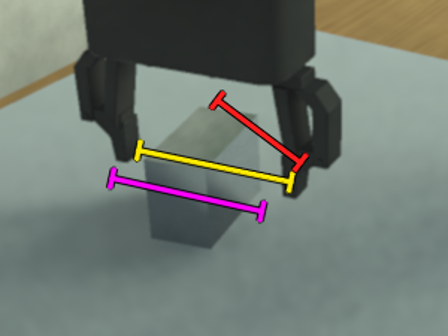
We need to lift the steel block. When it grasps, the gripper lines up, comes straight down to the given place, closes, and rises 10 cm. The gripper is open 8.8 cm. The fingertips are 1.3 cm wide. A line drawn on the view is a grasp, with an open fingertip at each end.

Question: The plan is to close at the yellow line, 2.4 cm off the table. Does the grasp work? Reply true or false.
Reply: true
